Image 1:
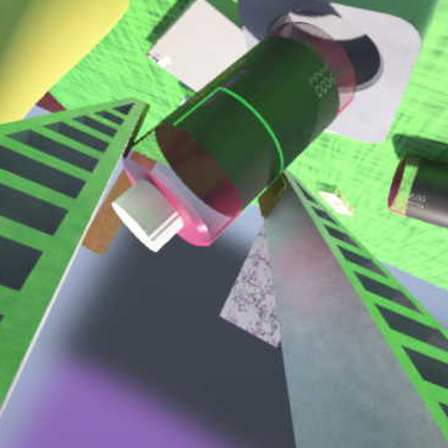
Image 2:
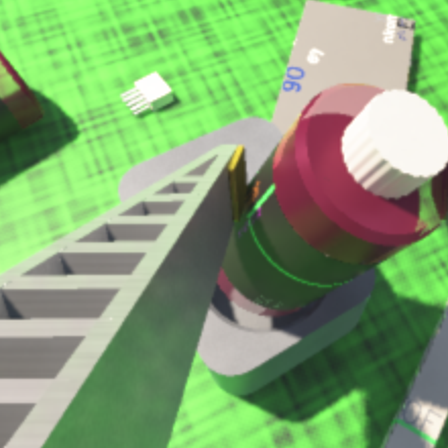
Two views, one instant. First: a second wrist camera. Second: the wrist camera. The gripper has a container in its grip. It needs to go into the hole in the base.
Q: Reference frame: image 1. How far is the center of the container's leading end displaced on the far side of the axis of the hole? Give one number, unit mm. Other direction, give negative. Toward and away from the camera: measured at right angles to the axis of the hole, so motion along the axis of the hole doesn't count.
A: -0.3

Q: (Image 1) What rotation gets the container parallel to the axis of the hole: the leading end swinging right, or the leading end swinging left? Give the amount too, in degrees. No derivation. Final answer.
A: left, 18°

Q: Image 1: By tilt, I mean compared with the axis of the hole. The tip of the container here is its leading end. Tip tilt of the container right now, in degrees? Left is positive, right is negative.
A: -18°

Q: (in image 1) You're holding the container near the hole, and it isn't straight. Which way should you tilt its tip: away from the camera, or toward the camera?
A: toward

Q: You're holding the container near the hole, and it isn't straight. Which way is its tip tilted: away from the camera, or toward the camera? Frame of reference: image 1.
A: away
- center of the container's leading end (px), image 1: (312, 67)
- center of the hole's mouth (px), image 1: (320, 56)
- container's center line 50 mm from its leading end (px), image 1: (228, 142)
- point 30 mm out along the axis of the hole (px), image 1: (291, 116)
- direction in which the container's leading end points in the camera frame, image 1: [0.70, -0.63, 0.34]
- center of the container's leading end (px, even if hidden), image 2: (267, 258)
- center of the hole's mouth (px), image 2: (265, 265)
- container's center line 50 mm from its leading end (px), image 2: (324, 208)
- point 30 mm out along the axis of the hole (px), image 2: (263, 230)
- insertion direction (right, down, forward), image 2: [-0.09, 0.49, 0.87]
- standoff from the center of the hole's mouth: 6.8 mm
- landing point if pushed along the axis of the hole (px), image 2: (268, 265)
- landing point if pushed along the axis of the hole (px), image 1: (318, 54)

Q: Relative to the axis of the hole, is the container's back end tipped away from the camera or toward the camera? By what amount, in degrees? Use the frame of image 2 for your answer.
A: toward, 6°

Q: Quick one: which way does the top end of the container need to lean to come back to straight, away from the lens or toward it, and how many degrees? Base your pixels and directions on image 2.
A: Away from the lens, 6°
